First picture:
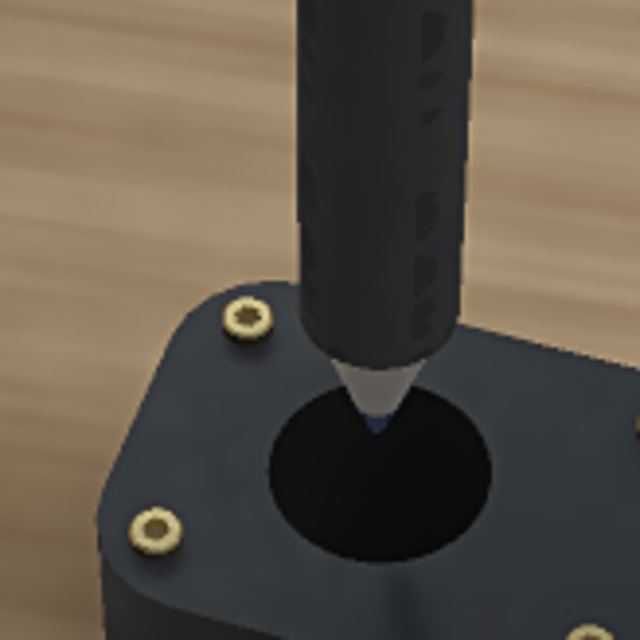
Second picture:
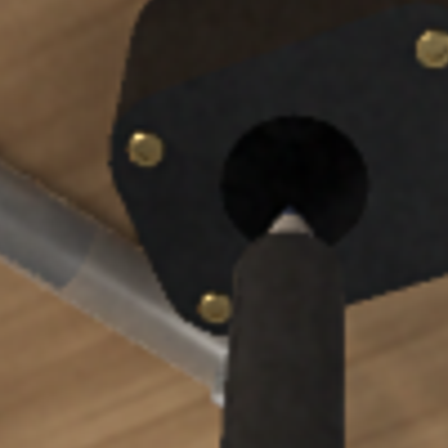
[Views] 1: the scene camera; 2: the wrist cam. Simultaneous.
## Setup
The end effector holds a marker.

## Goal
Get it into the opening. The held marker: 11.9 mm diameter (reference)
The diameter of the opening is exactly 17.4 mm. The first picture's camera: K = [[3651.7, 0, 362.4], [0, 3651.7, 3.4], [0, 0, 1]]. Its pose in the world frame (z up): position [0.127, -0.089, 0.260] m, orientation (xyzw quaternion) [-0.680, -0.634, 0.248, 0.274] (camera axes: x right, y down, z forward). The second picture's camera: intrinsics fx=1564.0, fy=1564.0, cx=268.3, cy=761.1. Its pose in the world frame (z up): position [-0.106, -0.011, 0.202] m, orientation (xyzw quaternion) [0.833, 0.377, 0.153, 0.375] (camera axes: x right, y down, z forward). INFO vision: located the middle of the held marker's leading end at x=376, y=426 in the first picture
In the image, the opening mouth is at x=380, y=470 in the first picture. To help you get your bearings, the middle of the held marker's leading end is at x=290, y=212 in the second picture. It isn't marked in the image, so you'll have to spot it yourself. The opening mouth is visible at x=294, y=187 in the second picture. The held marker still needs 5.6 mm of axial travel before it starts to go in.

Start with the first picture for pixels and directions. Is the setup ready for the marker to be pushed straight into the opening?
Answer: Yes. It's lined up and straight, so slide it straight in.
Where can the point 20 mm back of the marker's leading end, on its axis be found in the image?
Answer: x=380, y=259
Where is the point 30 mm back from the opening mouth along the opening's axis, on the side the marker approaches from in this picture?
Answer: x=385, y=221
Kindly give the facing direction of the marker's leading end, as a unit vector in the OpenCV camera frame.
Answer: [-0.01, 0.69, 0.73]
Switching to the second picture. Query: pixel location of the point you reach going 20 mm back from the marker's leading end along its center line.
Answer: x=287, y=308
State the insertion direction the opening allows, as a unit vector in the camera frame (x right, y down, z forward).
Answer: [0.03, -0.74, 0.67]
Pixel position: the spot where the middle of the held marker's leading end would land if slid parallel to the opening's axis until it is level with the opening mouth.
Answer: x=291, y=188
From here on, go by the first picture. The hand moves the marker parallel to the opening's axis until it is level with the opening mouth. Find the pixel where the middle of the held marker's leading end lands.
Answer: x=375, y=469
